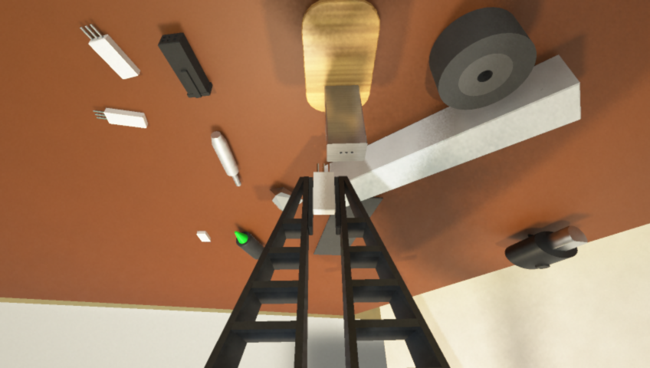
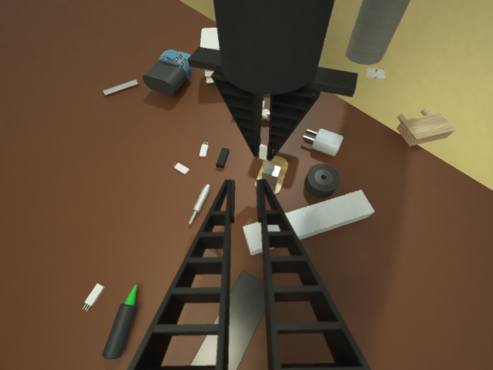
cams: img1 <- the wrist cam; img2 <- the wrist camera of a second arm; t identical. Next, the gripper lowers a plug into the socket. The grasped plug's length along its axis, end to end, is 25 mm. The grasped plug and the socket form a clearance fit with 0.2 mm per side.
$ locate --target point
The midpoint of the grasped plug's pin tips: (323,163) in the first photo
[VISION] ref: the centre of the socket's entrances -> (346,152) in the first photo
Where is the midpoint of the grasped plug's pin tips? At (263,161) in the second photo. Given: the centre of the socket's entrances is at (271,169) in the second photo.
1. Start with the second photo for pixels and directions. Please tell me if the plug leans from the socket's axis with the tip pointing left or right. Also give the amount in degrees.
0°
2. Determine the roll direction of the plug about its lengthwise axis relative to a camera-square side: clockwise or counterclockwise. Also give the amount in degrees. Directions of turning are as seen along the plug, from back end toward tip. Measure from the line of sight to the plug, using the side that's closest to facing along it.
Hard to tell from this view: probably between 61° clockwise and 10° clockwise. A closer look or another angle would help.
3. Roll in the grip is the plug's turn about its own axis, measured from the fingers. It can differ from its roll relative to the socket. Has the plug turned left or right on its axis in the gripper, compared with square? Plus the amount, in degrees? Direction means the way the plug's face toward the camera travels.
Hard to tell from this view: somewhere between 14° left and 14° right. A closer look or another angle would help.
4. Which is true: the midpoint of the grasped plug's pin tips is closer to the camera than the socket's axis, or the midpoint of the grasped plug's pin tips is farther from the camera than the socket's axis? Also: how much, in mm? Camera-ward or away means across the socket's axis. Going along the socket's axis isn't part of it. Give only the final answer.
farther, 4.7 mm
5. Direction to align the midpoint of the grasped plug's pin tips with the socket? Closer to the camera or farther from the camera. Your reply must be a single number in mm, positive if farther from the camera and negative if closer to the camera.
-4.7
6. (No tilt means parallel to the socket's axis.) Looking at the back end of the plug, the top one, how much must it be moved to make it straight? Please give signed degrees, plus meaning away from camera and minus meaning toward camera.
-6°
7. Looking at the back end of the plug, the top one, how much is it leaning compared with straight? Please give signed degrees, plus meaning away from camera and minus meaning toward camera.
+6°
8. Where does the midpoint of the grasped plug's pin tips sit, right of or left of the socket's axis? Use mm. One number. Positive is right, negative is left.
-10.1
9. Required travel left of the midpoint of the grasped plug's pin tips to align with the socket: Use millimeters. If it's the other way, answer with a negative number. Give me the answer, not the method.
-10.1
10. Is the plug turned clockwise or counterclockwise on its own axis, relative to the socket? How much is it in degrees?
Can't tell exactly from this view: probably between 19° clockwise and 9° counterclockwise. A closer look or another angle would help.
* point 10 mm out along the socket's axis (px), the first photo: (348,170)
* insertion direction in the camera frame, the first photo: [-0.03, -0.84, 0.54]
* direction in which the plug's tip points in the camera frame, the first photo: [-0.01, -0.78, 0.62]
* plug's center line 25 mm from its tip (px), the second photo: (264,146)
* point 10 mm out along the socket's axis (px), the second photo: (271,165)
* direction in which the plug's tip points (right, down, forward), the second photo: [0.02, 0.55, 0.84]
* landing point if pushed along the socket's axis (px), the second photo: (262,165)
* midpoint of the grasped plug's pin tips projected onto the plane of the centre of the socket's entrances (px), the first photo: (322,150)
